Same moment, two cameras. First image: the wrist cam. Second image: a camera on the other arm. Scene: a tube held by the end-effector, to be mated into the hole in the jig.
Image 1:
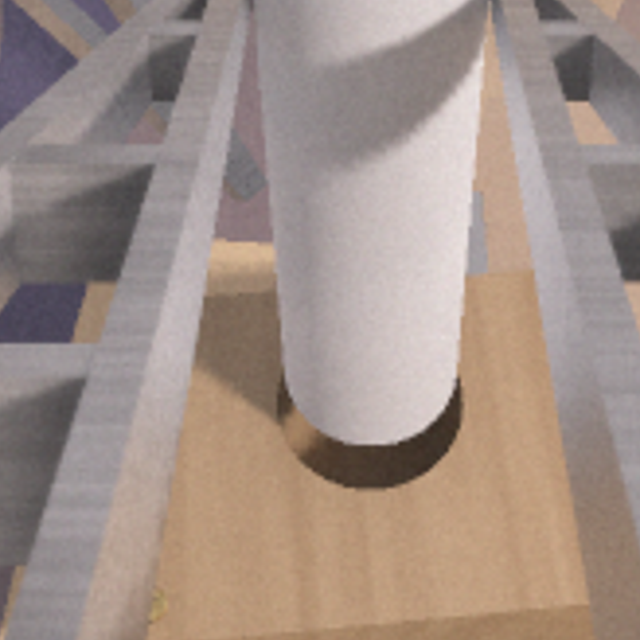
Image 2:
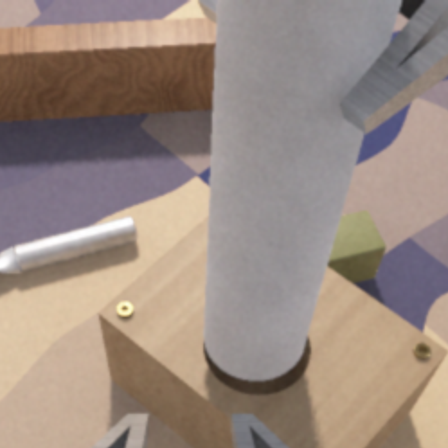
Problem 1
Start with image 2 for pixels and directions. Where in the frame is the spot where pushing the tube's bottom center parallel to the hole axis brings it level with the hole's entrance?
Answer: [251, 351]
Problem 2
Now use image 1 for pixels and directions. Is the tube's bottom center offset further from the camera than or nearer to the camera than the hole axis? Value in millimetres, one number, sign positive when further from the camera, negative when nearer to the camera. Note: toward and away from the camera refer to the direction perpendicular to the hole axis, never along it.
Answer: 2.0
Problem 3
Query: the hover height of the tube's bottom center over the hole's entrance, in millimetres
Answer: 8.1
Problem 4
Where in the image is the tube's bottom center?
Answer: [370, 364]
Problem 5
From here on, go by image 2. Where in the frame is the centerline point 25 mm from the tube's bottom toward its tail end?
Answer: [263, 280]
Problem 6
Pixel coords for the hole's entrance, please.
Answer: [257, 347]
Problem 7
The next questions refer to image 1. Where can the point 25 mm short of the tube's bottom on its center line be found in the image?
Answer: [370, 279]
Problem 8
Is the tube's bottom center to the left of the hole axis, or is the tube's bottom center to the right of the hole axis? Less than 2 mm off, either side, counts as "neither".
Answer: neither
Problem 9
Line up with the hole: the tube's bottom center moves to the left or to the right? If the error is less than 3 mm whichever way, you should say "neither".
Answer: neither
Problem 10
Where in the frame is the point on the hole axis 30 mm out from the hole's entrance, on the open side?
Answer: [370, 302]
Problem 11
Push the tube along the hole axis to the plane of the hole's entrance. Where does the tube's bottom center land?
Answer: [370, 389]
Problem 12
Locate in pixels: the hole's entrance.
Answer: [370, 400]
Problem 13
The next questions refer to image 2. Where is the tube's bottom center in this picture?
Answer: [254, 335]
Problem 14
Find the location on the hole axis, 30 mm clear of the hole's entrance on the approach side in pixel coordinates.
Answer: [267, 283]
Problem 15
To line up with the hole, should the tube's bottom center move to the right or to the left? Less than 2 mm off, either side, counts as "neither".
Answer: neither
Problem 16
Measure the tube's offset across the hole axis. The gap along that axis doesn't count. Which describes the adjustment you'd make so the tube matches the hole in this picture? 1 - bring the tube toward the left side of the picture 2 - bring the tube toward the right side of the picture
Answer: 2
